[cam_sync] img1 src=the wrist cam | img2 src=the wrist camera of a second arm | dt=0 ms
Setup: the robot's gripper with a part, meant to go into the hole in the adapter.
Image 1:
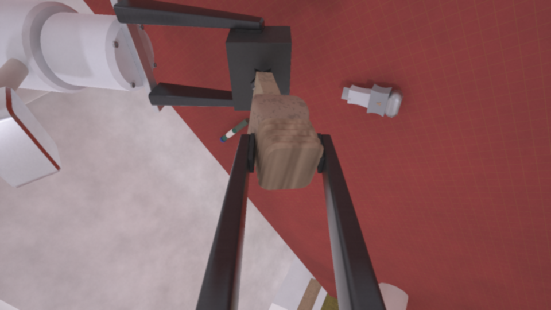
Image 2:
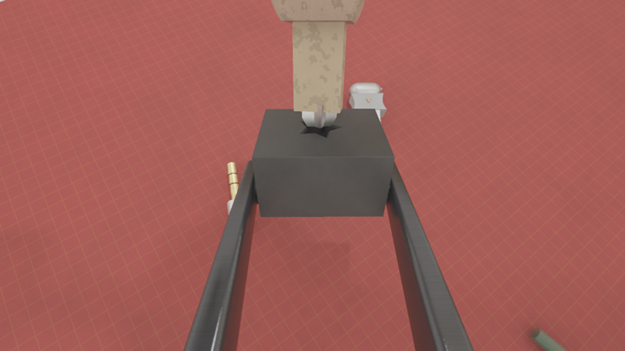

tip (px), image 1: [260, 79]
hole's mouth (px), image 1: [263, 79]
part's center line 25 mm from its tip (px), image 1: [266, 98]
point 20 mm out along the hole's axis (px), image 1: [262, 93]
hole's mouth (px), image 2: [319, 127]
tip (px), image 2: [318, 125]
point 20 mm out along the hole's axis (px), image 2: [319, 82]
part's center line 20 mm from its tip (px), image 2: [319, 77]
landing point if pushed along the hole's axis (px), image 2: [318, 129]
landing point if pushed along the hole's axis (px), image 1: [260, 78]
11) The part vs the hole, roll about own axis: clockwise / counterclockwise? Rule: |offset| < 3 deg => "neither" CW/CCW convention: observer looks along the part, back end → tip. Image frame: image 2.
clockwise
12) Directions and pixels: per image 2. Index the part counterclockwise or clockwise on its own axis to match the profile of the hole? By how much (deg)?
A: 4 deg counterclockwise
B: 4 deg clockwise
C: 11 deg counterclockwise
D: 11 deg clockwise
C
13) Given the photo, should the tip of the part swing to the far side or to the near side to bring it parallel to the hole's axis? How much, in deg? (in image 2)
12 deg to the far side
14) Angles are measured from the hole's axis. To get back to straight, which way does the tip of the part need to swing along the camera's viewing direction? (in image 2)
Away from the camera
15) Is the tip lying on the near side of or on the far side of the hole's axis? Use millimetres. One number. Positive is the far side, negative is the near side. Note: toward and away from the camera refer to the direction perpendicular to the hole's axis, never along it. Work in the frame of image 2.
-1.9
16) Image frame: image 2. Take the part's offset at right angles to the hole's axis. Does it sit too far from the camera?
No.
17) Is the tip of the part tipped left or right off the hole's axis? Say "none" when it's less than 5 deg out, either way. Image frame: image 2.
none
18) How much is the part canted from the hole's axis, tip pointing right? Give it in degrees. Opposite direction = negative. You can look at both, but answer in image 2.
0
